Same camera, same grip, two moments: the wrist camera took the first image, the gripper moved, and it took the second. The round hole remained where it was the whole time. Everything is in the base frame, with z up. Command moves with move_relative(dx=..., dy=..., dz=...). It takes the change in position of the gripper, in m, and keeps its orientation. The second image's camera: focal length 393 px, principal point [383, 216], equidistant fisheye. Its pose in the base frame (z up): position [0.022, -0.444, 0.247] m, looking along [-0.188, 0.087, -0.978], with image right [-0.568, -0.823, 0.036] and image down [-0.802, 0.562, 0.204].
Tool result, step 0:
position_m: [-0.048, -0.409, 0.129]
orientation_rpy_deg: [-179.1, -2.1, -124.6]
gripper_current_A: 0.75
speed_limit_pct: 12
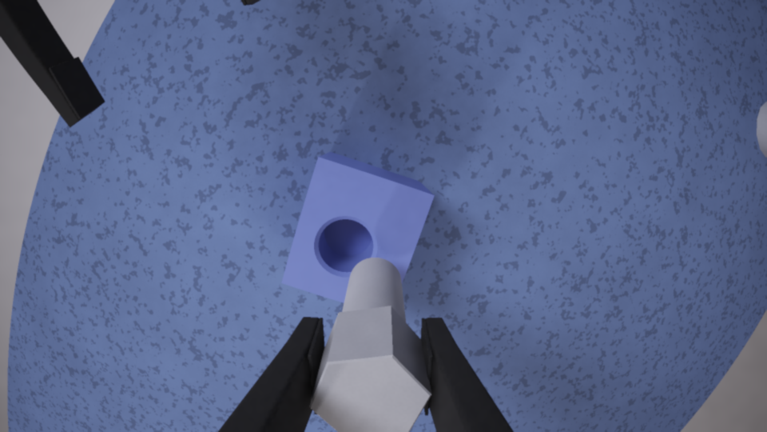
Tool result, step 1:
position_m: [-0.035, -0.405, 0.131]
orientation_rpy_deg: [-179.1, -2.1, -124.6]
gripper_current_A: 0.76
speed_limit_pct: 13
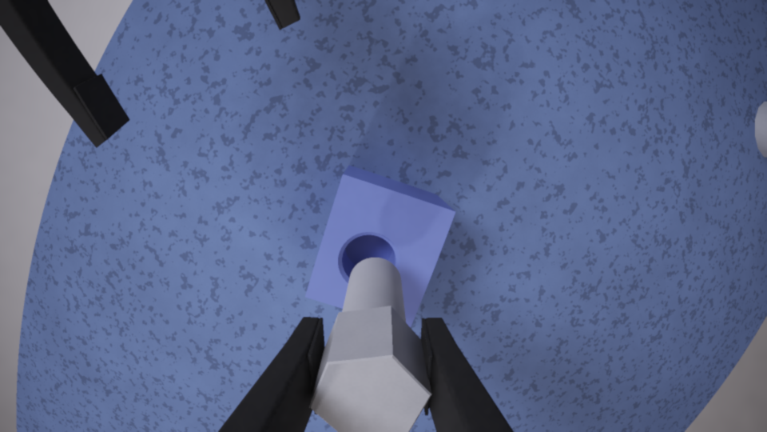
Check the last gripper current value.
0.76 A

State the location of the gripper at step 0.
[-0.048, -0.409, 0.129]

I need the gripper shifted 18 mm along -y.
move_relative(dx=0.000, dy=-0.018, dz=0.000)

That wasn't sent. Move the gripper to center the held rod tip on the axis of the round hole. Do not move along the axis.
move_relative(dx=0.005, dy=0.000, dz=0.000)
